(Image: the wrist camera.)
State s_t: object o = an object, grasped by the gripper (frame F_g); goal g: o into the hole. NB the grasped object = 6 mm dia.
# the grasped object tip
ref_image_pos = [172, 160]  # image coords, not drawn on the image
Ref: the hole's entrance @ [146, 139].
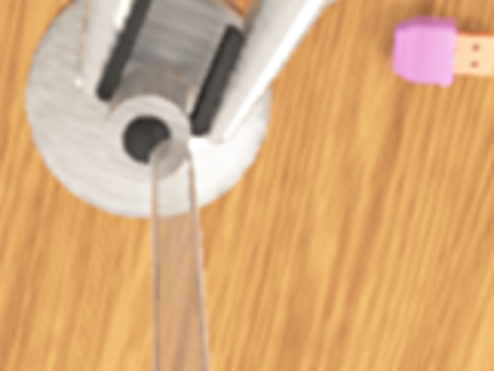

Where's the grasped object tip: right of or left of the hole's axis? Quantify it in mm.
3 mm right

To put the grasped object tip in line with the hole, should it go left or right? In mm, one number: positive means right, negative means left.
-3

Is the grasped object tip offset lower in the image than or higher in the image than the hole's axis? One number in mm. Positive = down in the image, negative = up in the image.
+2

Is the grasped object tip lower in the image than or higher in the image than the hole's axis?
lower

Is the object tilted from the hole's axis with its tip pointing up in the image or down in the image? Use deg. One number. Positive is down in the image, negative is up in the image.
-11.5

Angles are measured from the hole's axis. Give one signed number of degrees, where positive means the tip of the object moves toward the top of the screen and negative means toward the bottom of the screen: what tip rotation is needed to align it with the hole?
-11.5
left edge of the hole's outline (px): [121, 139]
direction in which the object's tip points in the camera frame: [-0.07, -0.29, 0.95]
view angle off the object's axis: 22.0 degrees

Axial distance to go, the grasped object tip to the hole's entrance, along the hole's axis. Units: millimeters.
Can't tell exactly from nearly end-on: about 0 to 8 mm. A look from the side would settle it.
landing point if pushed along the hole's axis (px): [172, 156]
